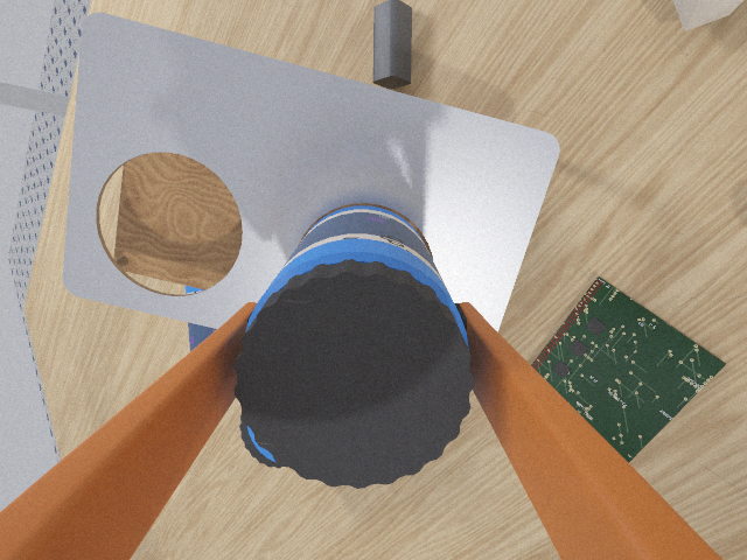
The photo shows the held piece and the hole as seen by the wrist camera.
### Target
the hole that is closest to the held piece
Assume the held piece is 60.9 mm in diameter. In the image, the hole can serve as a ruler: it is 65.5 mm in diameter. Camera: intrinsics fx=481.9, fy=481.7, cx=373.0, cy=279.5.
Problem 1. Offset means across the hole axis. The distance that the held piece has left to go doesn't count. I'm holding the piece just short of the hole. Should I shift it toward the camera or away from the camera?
I should shift it away from the camera.
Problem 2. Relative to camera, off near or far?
Near
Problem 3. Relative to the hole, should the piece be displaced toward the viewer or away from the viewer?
Away from the viewer
